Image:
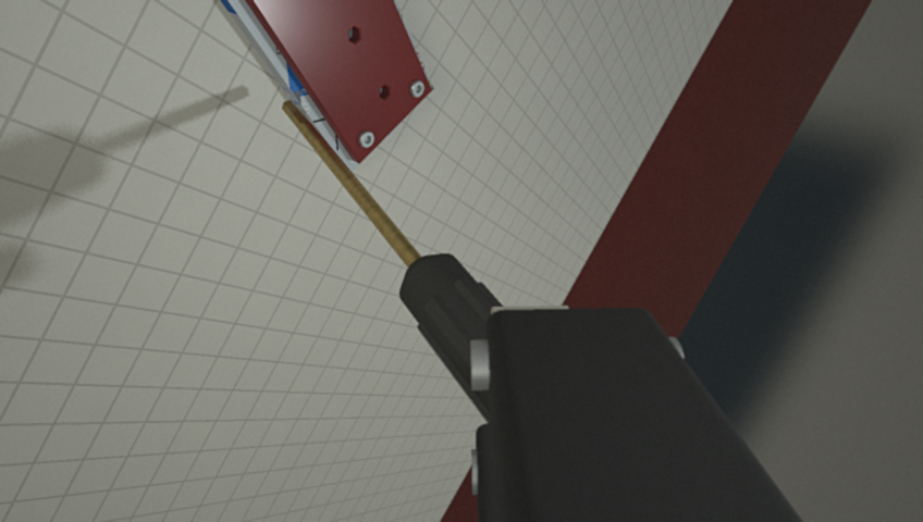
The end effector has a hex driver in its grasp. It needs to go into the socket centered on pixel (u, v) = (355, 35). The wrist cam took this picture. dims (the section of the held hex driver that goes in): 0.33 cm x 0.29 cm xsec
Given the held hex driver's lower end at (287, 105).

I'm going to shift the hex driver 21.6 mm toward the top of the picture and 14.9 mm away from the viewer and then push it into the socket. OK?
Not yet. Tilt the hex driver's rear end 16.0° toward the top of the picture, pivoting on its tip. Turn it 14.8° anticlockwise, as seen from its rear end. Then make that move, and guide it straight in.
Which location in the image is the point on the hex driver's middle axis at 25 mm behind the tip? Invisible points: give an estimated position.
(335, 164)
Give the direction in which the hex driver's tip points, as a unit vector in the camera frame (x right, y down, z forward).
[-0.57, -0.65, 0.49]
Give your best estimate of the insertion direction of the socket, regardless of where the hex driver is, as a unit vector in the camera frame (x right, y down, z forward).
[-0.72, -0.42, 0.55]
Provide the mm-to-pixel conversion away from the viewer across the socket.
3.3
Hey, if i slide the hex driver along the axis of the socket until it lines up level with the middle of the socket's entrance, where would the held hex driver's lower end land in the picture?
(281, 102)
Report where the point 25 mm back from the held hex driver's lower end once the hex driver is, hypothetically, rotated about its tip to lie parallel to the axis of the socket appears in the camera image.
(350, 135)
